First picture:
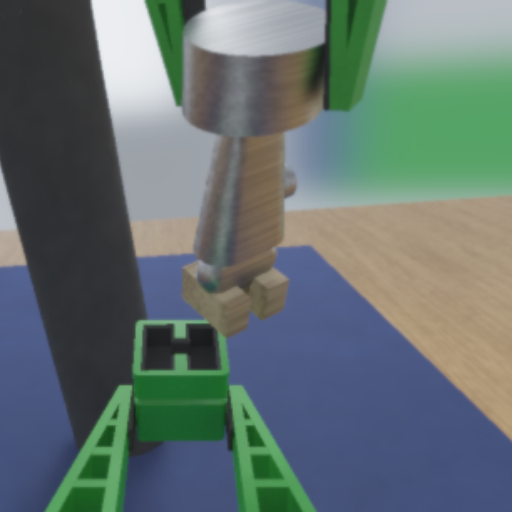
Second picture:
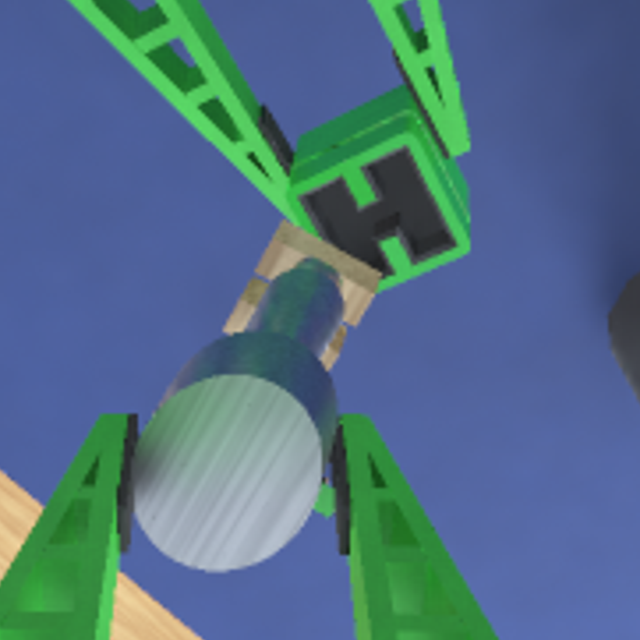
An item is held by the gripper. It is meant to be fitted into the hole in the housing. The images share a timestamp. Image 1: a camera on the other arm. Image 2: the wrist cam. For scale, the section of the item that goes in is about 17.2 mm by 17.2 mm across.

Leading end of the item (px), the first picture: (232,305)
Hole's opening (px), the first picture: (180,346)
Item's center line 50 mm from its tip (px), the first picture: (255,91)
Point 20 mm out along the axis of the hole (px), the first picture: (180,275)
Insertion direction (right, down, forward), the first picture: [0.00, 0.75, 0.67]
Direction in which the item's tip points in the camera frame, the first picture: [-0.02, 0.64, 0.77]
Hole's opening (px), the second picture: (378,221)
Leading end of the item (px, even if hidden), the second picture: (307,289)
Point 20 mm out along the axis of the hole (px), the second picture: (372,280)
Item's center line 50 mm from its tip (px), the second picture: (242,436)
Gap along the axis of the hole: 11 mm
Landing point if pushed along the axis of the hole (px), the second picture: (313,257)
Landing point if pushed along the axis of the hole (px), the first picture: (229,343)
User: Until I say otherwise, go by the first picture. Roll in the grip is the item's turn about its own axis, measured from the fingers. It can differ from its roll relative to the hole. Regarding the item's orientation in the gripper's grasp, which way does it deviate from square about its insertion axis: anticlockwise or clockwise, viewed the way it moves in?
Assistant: Clockwise
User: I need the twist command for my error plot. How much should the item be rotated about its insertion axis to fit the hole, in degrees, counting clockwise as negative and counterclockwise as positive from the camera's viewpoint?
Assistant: -35°
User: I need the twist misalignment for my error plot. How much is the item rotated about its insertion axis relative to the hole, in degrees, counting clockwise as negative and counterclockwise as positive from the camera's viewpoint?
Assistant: 35°
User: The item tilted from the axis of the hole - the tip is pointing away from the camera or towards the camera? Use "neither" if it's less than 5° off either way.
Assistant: Away
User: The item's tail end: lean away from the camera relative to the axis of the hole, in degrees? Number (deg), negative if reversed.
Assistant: -8
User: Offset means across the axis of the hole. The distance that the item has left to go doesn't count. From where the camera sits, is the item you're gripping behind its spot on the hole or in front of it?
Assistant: Behind
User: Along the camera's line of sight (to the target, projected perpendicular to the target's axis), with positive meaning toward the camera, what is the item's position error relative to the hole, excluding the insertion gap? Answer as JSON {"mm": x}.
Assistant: {"mm": -2}
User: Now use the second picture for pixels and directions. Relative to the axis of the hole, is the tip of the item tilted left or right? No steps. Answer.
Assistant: Right
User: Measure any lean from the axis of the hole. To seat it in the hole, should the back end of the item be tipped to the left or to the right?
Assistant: right
